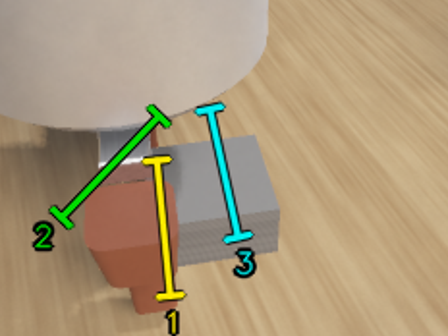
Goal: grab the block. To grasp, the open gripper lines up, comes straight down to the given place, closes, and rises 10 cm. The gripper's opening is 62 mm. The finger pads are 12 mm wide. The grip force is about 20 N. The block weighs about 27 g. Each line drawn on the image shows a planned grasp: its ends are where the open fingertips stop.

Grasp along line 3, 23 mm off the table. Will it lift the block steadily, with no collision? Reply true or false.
false
